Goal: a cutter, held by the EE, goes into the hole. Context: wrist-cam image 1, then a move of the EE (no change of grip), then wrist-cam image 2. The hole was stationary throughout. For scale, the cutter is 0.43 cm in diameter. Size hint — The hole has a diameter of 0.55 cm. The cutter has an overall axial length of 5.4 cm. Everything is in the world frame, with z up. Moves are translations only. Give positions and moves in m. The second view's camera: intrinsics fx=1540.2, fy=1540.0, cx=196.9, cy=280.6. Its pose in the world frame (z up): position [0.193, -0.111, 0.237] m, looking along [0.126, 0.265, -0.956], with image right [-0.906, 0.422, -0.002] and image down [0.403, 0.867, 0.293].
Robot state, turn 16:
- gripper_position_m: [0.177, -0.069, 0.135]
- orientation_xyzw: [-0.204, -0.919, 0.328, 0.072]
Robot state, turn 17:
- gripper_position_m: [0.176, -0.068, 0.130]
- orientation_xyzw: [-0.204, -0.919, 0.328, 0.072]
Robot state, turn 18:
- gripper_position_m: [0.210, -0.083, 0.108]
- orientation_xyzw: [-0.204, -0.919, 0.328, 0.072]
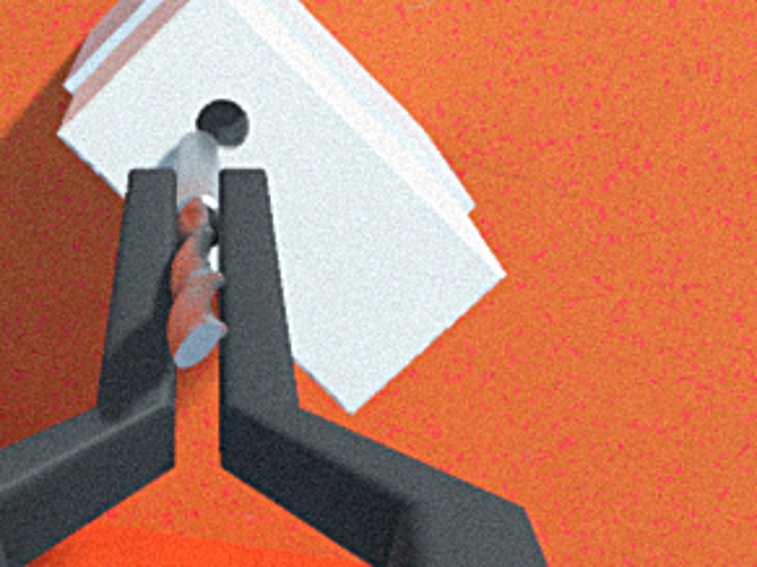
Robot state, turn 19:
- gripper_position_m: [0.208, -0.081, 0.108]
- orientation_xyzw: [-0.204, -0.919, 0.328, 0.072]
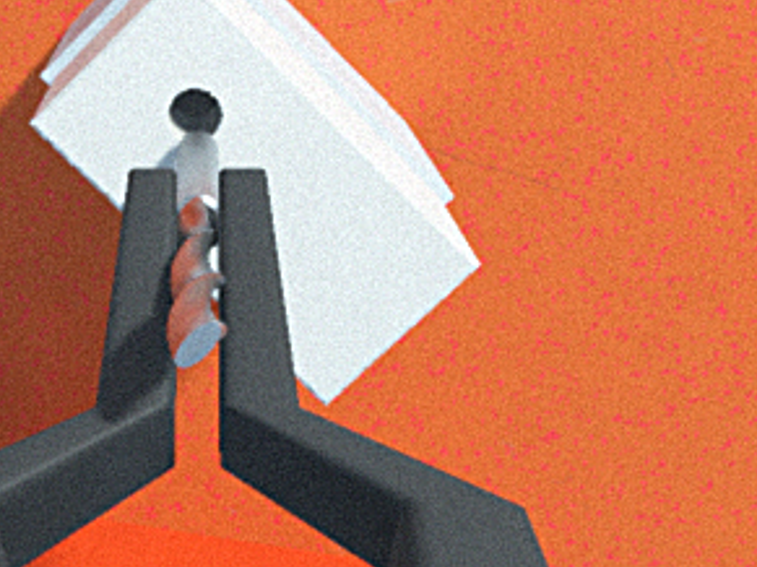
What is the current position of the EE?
[0.208, -0.081, 0.108]
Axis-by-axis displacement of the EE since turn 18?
[-0.002, 0.002, 0.000]
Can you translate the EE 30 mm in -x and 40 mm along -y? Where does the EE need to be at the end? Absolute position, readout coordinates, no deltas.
[0.178, -0.121, 0.108]
